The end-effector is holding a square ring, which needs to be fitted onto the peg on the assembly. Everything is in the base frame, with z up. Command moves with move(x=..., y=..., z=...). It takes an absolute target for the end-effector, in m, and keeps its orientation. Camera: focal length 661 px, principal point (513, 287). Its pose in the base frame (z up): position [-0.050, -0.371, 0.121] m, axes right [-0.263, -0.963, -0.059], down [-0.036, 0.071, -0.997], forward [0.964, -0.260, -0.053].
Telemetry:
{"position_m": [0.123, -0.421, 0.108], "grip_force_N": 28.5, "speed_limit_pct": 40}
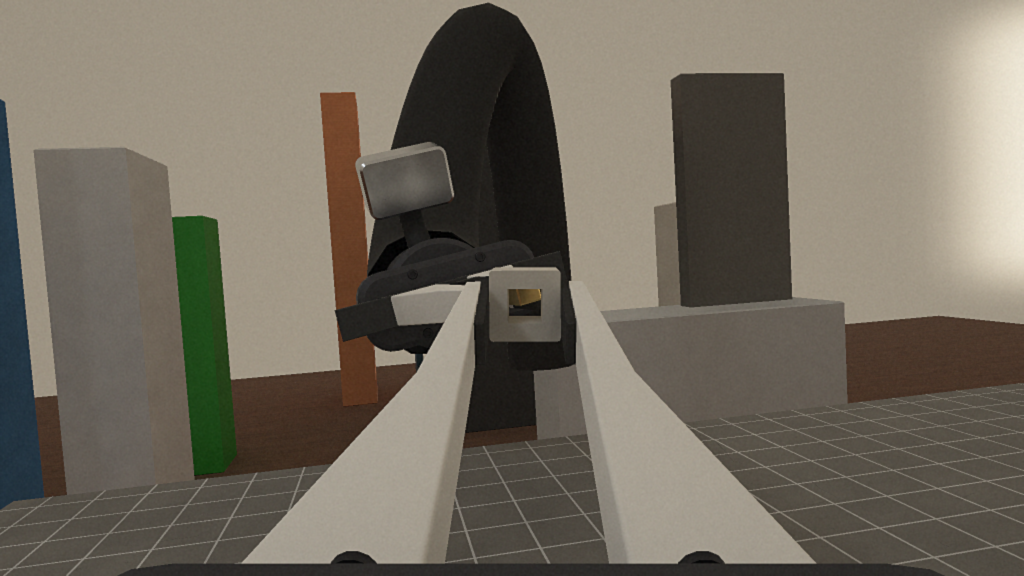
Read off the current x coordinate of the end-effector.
0.123 m
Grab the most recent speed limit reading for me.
40%
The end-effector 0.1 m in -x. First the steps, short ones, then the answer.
Now at [0.123, -0.421, 0.108]
Move by [-0.100, 0.000, 0.000]
x: 0.123 - 0.100 = 0.023
y: -0.421 + 0.000 = -0.421
z: 0.108 + 0.000 = 0.108
So: move(x=0.023, y=-0.421, z=0.108)
